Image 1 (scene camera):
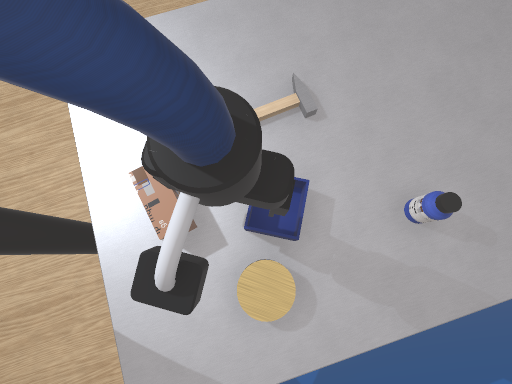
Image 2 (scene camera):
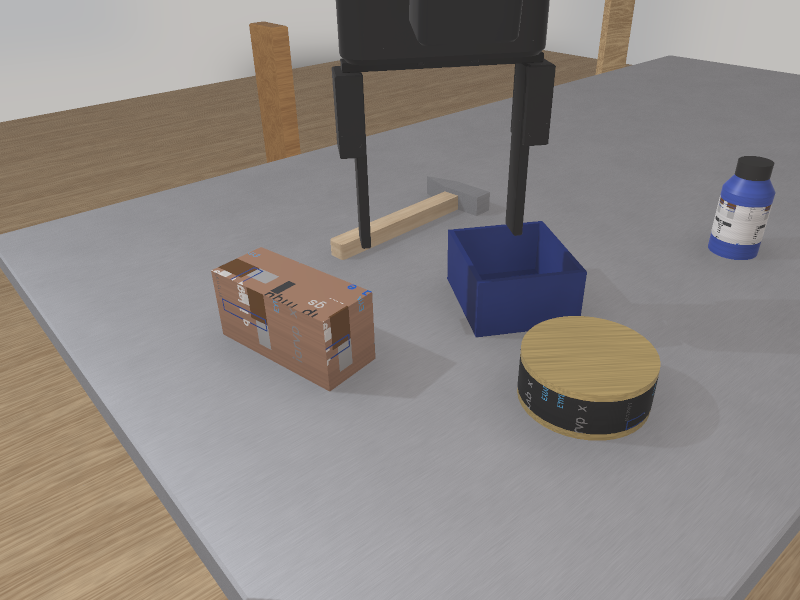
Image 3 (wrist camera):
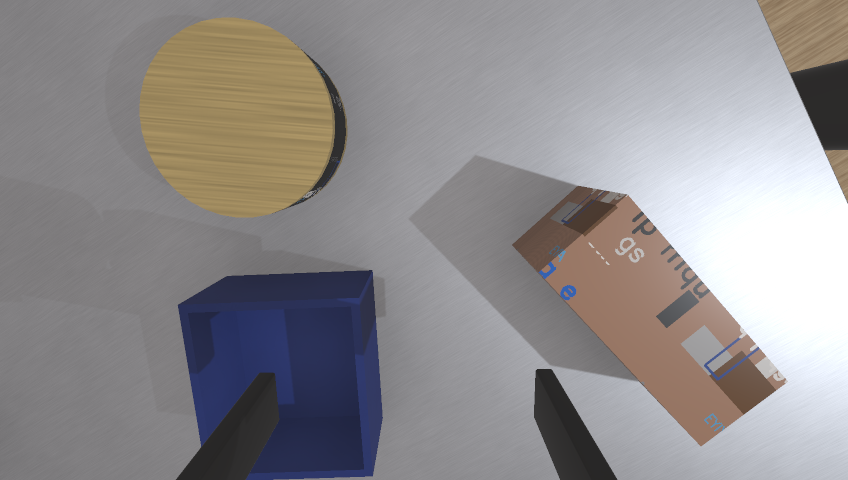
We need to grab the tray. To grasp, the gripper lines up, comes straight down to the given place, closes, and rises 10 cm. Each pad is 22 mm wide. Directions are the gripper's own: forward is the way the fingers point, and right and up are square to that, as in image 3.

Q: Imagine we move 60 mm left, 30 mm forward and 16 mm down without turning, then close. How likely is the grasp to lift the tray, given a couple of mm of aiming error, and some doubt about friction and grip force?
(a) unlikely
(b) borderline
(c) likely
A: c
